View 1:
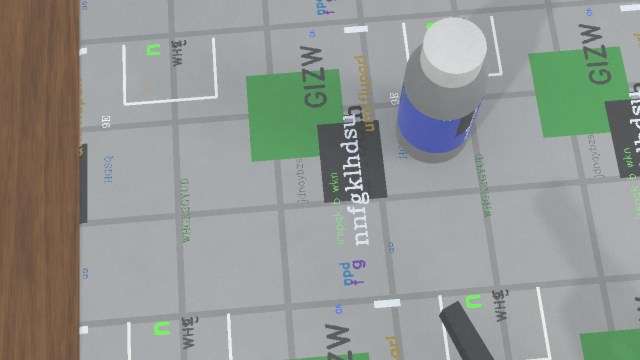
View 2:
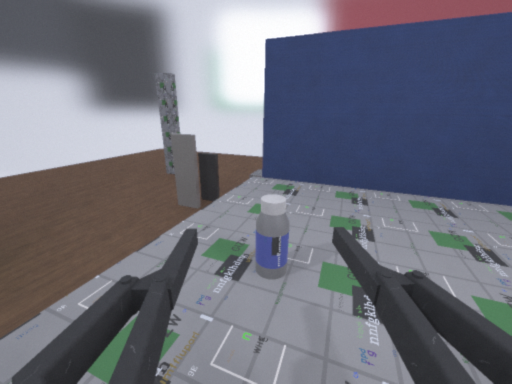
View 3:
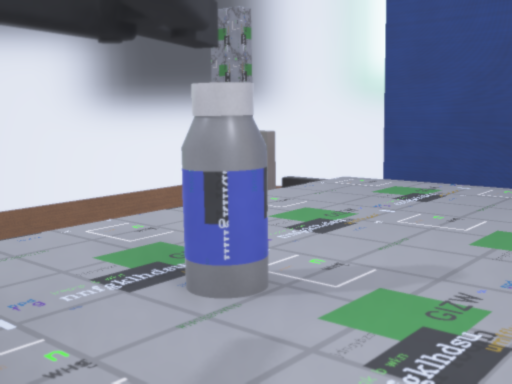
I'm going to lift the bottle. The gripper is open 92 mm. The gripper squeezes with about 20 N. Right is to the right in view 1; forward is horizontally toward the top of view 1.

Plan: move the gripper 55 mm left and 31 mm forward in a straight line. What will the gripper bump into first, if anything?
Nothing
